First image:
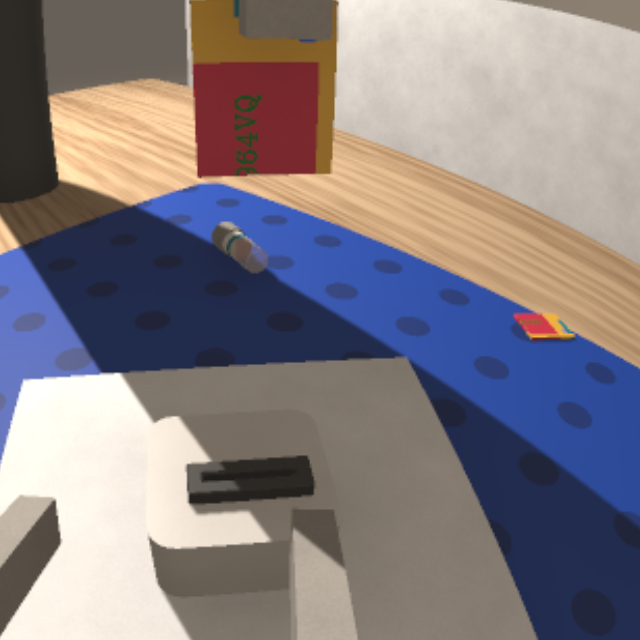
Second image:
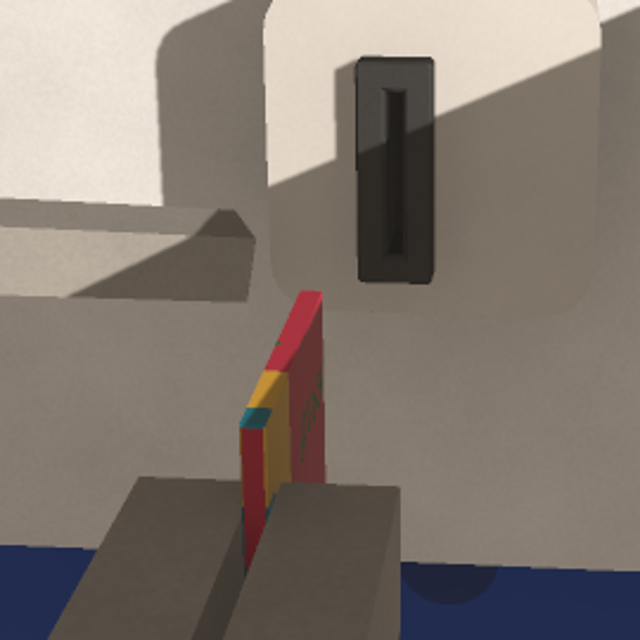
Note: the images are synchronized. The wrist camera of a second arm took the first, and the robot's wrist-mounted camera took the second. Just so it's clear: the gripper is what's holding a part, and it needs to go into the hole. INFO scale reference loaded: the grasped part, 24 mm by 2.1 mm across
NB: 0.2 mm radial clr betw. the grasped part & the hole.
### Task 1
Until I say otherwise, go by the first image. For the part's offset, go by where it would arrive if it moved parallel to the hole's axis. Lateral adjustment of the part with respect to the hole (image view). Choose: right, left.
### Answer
Left
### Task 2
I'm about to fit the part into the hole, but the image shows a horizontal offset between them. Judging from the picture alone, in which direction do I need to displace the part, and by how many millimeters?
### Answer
Left, 1.3 mm.
